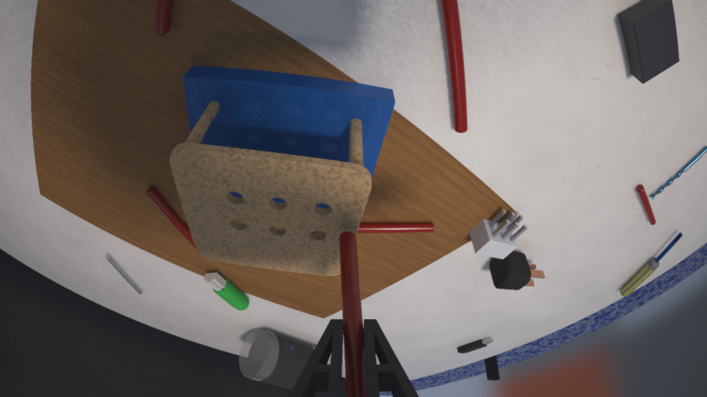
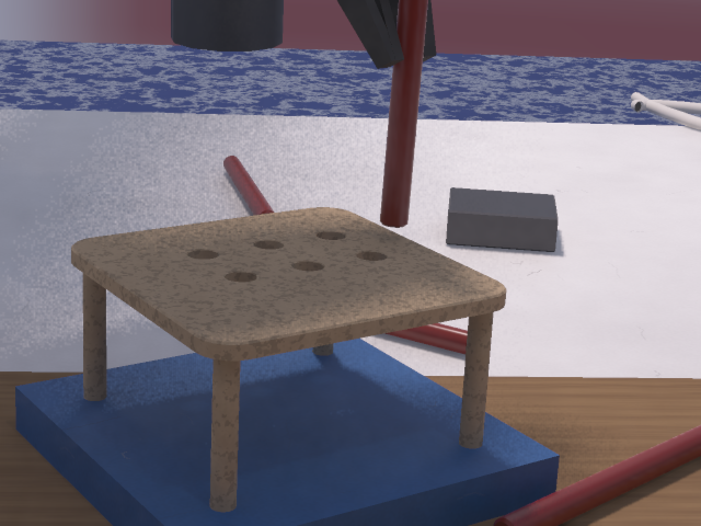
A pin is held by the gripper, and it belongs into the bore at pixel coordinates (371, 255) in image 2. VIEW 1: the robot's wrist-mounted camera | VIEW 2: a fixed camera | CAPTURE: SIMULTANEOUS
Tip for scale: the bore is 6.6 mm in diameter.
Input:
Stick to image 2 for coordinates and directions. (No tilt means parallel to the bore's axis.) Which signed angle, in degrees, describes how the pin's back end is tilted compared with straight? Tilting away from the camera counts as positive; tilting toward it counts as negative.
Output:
+3°
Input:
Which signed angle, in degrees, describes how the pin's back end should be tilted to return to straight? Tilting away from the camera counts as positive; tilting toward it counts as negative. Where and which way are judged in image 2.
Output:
-3°
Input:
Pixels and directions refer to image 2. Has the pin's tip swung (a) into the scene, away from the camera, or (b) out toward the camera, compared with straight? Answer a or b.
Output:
b
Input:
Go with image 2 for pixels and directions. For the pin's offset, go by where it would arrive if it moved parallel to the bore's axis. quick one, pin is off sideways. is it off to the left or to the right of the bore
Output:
to the right
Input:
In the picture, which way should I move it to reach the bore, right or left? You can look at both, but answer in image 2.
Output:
left
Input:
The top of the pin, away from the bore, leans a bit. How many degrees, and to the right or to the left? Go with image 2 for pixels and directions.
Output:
2° to the right
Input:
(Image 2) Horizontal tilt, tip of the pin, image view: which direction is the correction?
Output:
Right
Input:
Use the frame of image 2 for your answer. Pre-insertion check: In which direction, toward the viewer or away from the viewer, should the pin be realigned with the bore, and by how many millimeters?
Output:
Toward the viewer, 12 mm
